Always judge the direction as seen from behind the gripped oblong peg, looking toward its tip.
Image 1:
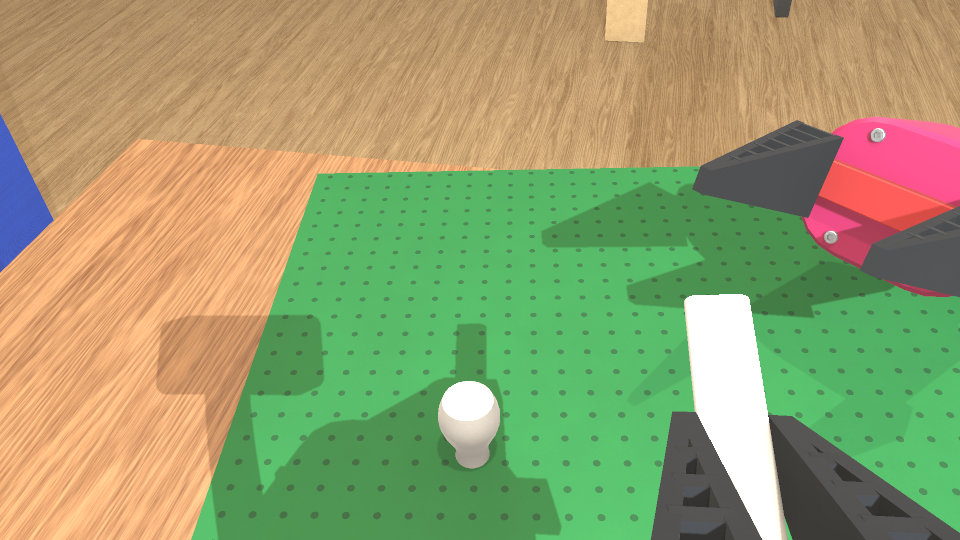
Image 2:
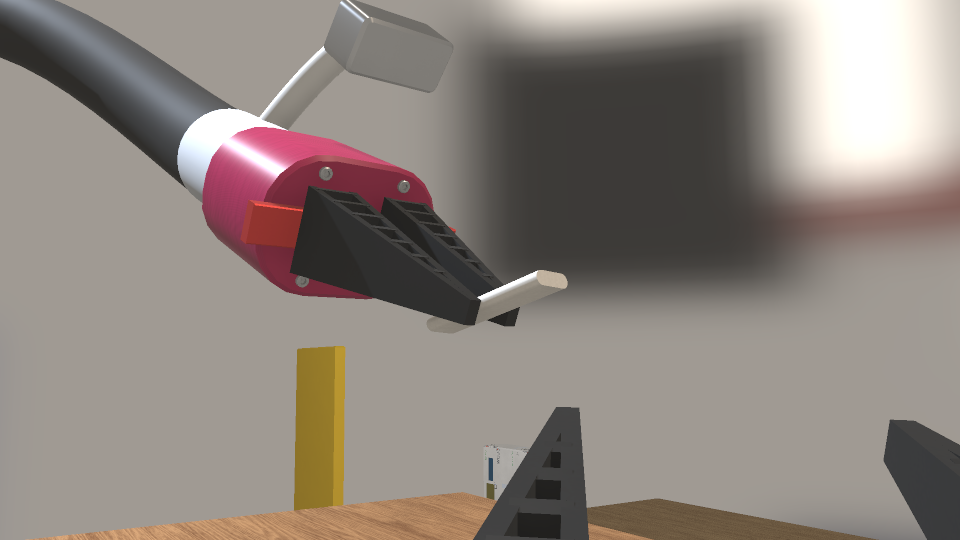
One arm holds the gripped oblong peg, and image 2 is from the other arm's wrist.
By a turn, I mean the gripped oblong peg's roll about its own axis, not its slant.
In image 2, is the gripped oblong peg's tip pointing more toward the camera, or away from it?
Toward
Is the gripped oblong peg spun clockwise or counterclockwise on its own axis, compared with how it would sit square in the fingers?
Counterclockwise
